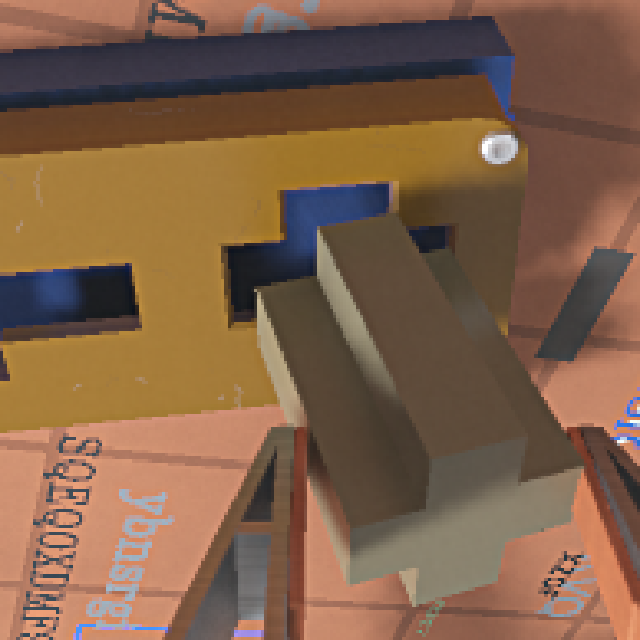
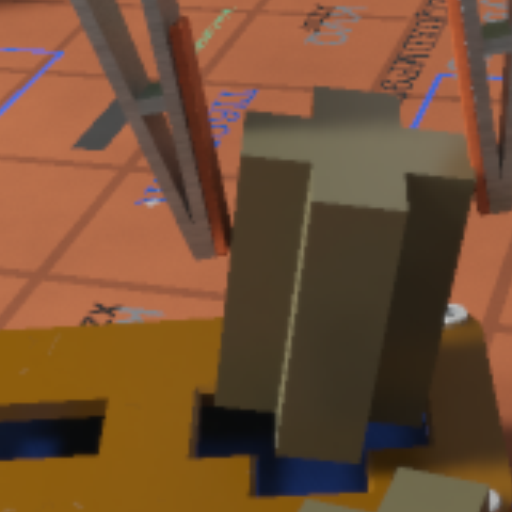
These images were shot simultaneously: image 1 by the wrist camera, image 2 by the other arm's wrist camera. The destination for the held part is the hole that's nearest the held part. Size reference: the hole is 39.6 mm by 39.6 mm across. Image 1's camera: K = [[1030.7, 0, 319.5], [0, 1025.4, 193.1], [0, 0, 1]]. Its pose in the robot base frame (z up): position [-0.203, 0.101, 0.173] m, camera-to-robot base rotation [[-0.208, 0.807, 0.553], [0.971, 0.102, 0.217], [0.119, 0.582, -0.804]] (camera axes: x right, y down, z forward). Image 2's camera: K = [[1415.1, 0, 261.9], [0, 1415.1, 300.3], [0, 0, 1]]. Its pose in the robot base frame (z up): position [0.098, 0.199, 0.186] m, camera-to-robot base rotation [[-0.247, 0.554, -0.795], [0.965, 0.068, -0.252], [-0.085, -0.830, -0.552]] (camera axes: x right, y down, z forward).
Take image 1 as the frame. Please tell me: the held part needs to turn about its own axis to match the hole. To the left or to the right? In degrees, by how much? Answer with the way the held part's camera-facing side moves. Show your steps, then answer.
Across its leading end, its midline runs from [257, 316] to [445, 276]
Matched to the hole, that would run from [257, 318] to [446, 275]
So it's rolled about 1° to the right
Answer: left, 1 deg
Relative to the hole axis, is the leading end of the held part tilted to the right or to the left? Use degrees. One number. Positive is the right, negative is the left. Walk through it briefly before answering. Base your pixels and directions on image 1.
Leading end at [353, 296]
30 mm back along its center line: [417, 425]
If it were straight, that would be at [382, 426]
The difference has a component of 34.6 px to the right
At about 6.53 px/mm, that's 34.6 / 6.53 = 5.3 mm
Its tail end leans asin(5.3 / 30) = 10° that way, so its leading end points to the left
Answer: -10
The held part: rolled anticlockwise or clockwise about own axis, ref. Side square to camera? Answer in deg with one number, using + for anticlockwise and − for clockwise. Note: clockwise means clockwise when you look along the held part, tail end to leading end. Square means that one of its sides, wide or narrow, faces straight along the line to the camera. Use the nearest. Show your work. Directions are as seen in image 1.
Across its leading end, its midline runs from [257, 316] to [445, 276]
Square to the camera, that would run from [264, 340] to [443, 252]
So it's rolled about 20° clockwise
Answer: -20
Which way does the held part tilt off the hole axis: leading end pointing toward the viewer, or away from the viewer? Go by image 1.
toward
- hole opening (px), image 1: [340, 278]
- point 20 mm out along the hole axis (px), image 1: [356, 357]
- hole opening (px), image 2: [310, 414]
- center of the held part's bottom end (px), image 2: [318, 390]
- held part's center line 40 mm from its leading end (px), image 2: [350, 193]
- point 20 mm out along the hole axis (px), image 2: [302, 320]
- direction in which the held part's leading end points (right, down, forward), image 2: [-0.10, 0.80, 0.59]
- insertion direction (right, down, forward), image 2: [0.09, 0.83, 0.55]
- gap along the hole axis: 5.2 mm
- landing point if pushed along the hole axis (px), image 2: [320, 414]
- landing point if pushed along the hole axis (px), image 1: [349, 277]
